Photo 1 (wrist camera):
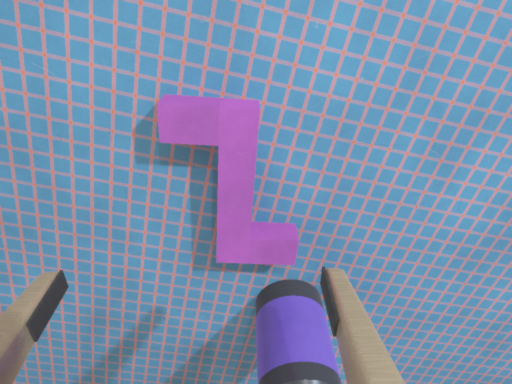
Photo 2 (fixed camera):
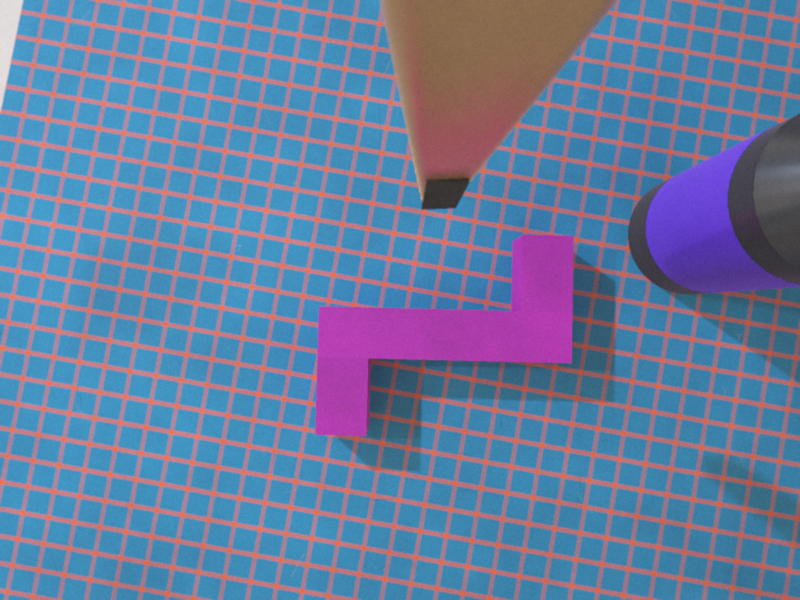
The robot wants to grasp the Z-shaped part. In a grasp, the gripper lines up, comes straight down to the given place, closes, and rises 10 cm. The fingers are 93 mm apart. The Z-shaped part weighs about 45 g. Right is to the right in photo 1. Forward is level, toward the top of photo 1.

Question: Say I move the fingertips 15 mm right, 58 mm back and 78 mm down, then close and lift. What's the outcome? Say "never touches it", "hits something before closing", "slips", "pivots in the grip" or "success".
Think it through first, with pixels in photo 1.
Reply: Open fingertips: (168, 257) and (314, 255)
Their height above the table: 6 mm
Way in: clear.
The fingers overlap it by 11 mm from their tips.
They meet a corner or a slope.
That's too steep for friction to hold.
Answer: slips

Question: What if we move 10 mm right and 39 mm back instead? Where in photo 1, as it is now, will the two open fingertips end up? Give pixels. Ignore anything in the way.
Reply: (115, 345) and (335, 341)

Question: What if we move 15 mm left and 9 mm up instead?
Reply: (9, 297) and (281, 293)

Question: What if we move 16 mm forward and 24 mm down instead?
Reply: (81, 204) and (313, 202)

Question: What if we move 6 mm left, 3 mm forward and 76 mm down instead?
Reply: (114, 173) and (285, 171)

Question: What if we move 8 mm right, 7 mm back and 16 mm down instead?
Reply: (105, 263) and (330, 260)

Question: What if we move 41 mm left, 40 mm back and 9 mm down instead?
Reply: (6, 331) and (217, 327)

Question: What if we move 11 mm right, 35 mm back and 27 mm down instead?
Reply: (132, 290) and (326, 287)
